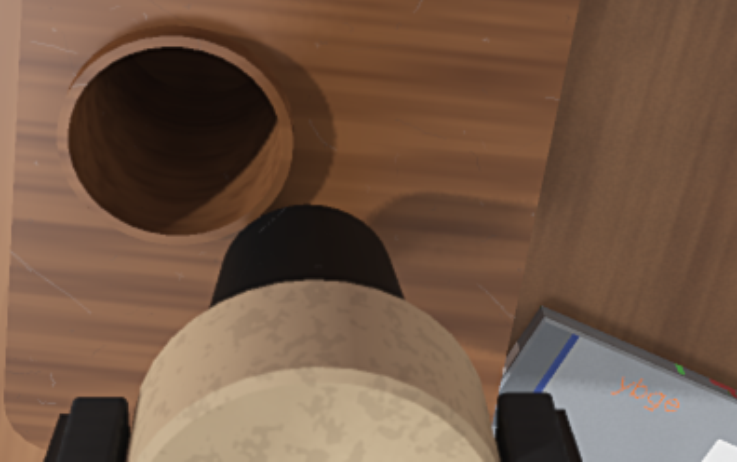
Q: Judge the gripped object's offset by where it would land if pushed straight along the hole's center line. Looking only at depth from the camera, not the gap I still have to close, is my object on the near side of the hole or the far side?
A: It's on the far side.

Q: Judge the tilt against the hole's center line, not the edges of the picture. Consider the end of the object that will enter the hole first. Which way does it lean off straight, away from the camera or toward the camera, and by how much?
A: Away from the camera, 2°

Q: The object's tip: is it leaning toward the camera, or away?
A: away

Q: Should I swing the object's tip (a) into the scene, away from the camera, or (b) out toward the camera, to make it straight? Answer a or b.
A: b

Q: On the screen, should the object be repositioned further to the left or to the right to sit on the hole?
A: It should be repositioned further to the left.

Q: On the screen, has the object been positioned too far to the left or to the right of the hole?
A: It has been positioned too far to the right.
